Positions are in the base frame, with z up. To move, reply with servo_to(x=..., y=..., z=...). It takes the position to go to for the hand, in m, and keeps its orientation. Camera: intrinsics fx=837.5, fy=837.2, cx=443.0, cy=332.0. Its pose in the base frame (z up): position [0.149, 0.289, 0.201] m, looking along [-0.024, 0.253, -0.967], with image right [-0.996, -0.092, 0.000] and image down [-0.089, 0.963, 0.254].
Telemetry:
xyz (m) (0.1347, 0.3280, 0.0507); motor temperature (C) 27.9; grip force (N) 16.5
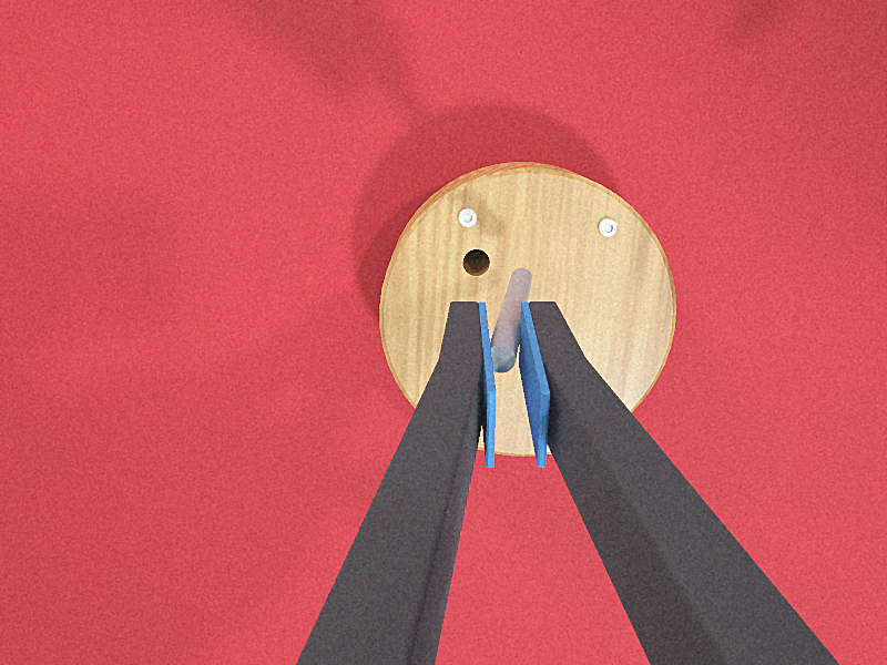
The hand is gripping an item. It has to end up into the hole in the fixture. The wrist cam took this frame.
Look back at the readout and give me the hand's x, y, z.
(0.1347, 0.3280, 0.0507)
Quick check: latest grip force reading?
16.5 N
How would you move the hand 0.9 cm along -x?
servo_to(x=0.1257, y=0.3280, z=0.0507)
